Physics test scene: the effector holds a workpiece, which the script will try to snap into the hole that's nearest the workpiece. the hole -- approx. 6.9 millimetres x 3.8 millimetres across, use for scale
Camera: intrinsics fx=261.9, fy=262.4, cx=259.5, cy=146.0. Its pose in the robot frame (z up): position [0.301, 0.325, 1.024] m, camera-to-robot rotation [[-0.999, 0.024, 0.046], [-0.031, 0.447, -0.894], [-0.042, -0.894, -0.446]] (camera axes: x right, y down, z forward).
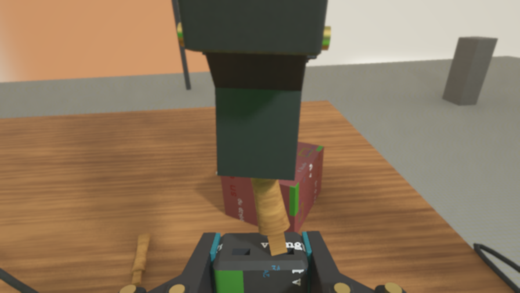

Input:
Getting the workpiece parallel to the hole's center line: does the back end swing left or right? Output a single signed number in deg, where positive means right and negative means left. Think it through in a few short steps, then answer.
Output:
Tip at [278, 251]
30 mm back along its center line: [265, 181]
If it were straight, that would be at [278, 178]
The difference has a component of 12.9 px left
At about 2.89 px/mm, that's 12.9 / 2.89 = 4.5 mm
Its back end leans asin(4.5 / 30) = 9° that way, so its tip points right
So: 9

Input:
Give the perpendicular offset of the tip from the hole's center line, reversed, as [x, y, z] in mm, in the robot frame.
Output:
[-2.3, -0.9, -0.2]

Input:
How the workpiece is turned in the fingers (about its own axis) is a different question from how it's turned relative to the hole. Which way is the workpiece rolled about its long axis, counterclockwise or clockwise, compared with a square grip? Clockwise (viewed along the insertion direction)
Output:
Counterclockwise

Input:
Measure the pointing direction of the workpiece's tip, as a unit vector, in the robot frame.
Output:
[-0.14, 0.11, -0.98]

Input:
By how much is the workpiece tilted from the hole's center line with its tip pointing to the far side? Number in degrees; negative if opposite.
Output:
4

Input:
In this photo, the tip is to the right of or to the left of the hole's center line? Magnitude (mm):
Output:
Left, 2.3 mm
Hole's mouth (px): [284, 251]
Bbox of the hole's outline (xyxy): [275, 247, 294, 254]
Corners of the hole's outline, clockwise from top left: [275, 248], [293, 247], [294, 254], [275, 254]
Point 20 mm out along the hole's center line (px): [284, 204]
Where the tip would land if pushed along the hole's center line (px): [278, 252]
